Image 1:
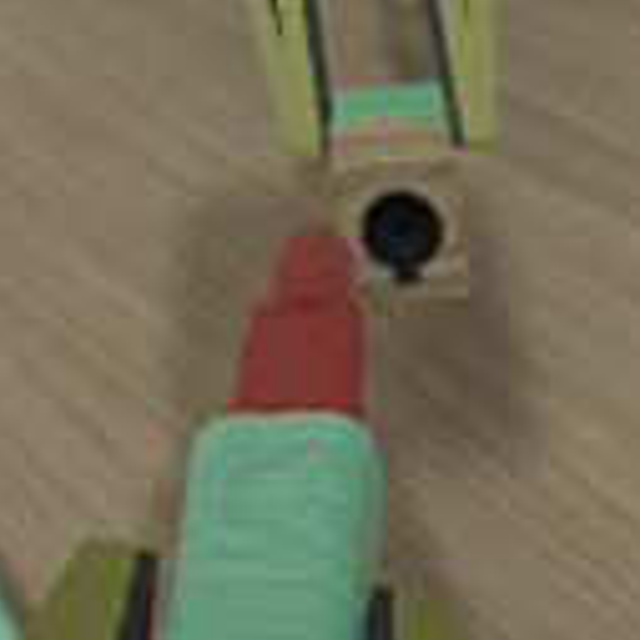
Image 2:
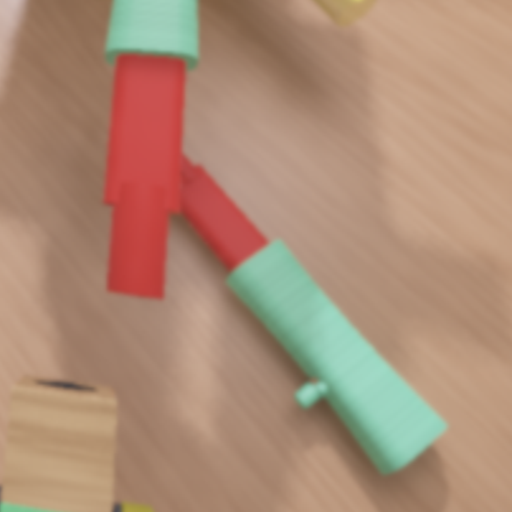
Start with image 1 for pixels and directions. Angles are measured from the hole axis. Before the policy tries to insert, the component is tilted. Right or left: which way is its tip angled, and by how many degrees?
Right, 1.6 degrees
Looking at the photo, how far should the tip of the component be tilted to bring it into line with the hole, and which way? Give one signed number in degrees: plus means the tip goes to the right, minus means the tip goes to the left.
-1.6°
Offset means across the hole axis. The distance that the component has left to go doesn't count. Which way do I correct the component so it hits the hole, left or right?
right
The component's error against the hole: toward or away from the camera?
Toward
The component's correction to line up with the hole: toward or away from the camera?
Away
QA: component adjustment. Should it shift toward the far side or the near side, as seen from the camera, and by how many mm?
Far side, 2 mm
